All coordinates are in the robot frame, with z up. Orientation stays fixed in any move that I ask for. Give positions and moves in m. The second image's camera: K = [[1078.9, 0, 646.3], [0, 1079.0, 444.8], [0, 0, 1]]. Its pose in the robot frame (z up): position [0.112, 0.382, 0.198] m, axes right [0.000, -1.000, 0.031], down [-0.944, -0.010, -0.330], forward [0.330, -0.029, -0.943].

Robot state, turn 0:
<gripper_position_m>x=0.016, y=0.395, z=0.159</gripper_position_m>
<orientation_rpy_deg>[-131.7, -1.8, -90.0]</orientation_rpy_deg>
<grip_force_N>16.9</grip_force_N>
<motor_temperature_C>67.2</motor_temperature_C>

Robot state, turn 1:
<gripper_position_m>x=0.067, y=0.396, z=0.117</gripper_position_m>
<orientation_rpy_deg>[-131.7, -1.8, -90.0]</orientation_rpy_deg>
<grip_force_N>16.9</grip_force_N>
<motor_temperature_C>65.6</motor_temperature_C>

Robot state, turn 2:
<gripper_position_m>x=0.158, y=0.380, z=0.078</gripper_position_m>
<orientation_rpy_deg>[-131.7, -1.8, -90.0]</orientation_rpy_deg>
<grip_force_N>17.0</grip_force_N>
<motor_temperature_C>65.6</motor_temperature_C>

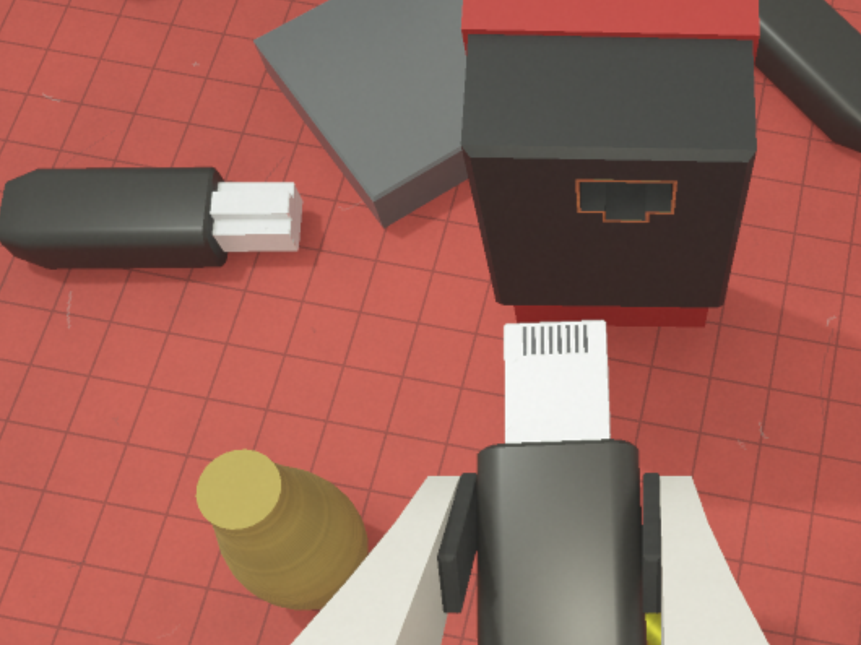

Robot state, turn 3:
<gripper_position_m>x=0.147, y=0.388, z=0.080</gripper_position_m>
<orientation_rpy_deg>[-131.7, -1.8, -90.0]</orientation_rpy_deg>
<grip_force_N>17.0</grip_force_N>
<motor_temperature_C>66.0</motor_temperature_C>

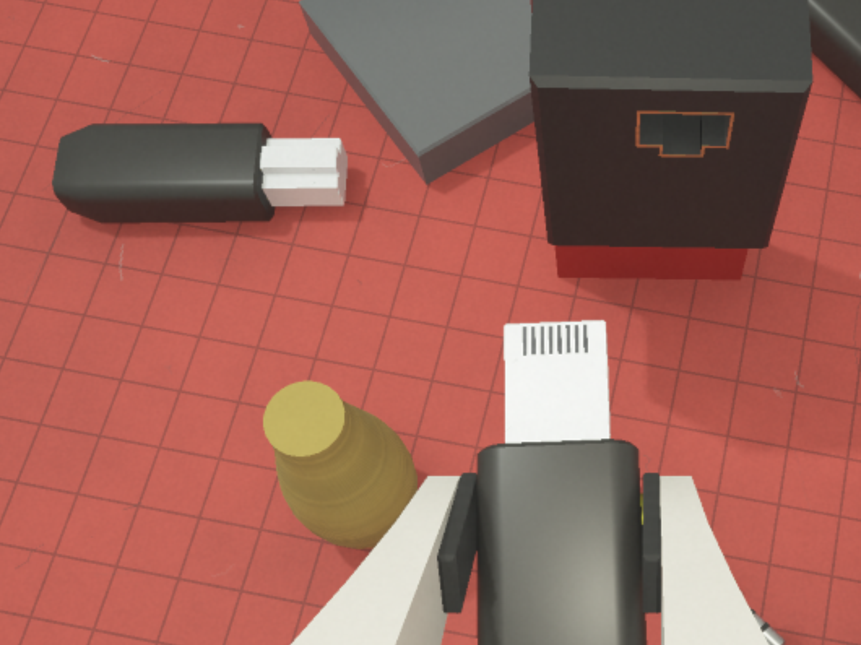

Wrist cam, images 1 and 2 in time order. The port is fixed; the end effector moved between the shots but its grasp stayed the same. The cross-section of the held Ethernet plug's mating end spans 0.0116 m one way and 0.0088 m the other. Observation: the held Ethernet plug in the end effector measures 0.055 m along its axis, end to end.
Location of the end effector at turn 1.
x=0.067, y=0.396, z=0.117

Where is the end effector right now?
x=0.147, y=0.388, z=0.080

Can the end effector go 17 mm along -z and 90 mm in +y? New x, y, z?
x=0.147, y=0.478, z=0.063
